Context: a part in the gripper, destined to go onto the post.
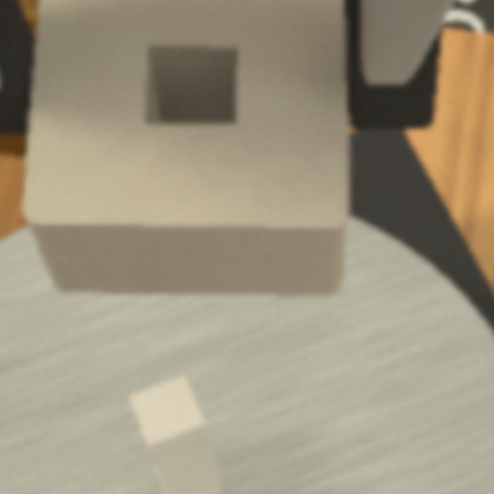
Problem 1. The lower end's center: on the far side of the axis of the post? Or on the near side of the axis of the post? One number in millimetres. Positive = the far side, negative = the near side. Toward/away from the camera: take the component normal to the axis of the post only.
+5
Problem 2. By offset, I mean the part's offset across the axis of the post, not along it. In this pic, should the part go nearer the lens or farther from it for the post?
Nearer
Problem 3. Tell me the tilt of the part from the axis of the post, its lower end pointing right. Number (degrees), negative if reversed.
-1
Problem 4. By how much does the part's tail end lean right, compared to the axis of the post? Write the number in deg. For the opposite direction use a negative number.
+1
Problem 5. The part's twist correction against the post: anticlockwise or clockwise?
The twist correction is anticlockwise.
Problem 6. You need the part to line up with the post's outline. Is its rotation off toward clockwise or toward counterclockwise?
It's off toward clockwise.
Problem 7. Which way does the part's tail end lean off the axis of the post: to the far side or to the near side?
near side
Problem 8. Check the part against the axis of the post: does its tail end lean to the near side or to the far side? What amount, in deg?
8 degrees to the near side
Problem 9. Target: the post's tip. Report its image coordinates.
[166, 409]
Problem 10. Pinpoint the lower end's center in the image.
[202, 167]
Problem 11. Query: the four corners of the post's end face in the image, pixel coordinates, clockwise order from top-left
[128, 396], [184, 375], [204, 423], [148, 445]
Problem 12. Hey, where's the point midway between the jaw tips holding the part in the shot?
[197, 98]
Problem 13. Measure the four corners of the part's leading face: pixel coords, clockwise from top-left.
[69, 44], [340, 51], [342, 296], [52, 294]
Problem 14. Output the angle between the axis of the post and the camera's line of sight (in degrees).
27
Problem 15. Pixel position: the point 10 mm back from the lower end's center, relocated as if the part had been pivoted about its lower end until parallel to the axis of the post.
[190, 107]
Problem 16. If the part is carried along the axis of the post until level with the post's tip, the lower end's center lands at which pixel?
[239, 360]
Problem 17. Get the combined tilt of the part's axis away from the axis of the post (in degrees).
8
